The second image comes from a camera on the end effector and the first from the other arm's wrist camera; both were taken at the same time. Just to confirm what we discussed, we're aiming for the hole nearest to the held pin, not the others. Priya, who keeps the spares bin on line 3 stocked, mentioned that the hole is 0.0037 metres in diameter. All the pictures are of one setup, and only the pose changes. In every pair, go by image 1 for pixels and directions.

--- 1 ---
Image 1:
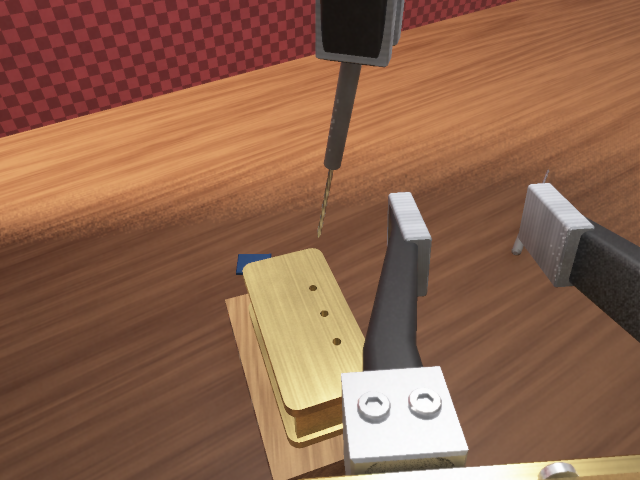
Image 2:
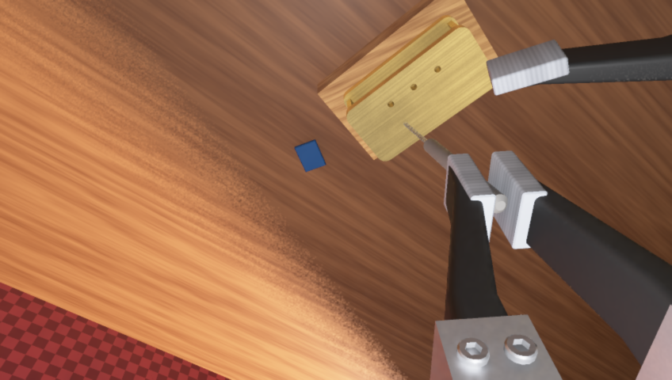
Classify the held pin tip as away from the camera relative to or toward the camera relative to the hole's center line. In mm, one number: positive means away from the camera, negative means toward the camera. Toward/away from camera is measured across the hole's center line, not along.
-2
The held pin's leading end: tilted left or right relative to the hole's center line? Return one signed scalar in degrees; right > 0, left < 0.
-6.6

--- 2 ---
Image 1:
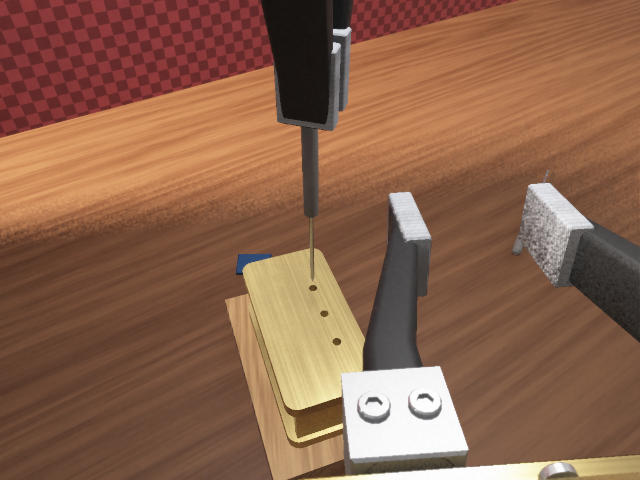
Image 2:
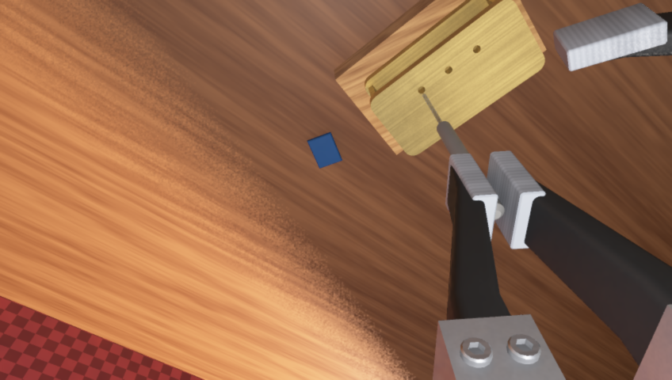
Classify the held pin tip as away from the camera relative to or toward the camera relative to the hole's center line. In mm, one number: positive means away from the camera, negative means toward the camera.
0
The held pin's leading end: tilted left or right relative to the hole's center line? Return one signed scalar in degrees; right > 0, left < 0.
0.3

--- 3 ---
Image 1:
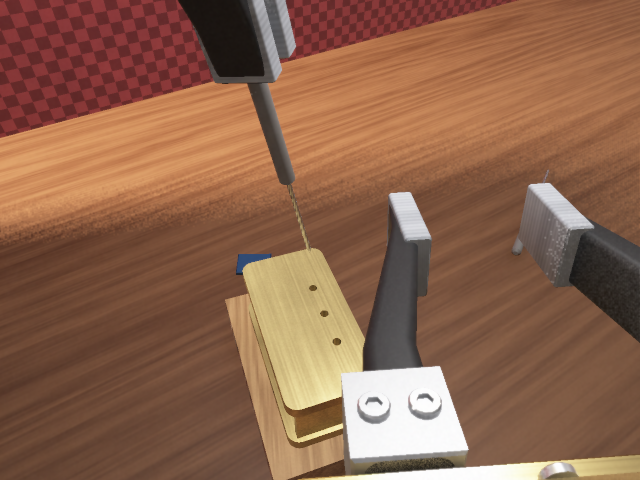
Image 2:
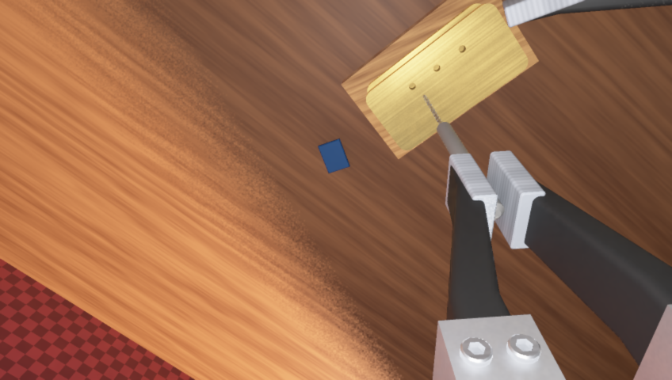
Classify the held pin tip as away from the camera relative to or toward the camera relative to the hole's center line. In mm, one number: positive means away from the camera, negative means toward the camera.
-3
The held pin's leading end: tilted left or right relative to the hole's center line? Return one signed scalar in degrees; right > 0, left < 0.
10.9
